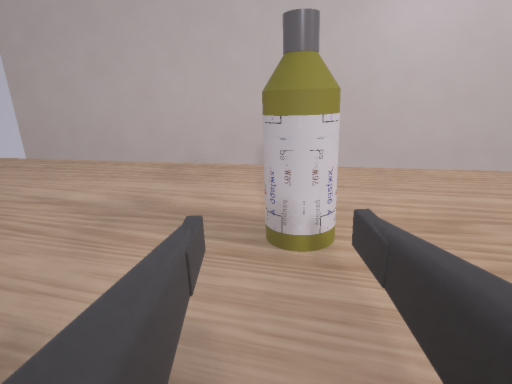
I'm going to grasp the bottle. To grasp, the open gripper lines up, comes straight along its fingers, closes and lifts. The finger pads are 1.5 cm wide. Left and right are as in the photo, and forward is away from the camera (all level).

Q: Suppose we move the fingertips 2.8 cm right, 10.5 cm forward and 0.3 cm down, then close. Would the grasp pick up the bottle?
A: No.

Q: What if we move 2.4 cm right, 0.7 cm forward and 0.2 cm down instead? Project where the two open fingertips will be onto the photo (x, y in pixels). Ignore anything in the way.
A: (256, 229) and (397, 223)

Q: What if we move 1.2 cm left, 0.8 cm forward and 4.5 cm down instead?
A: (190, 307) and (319, 302)
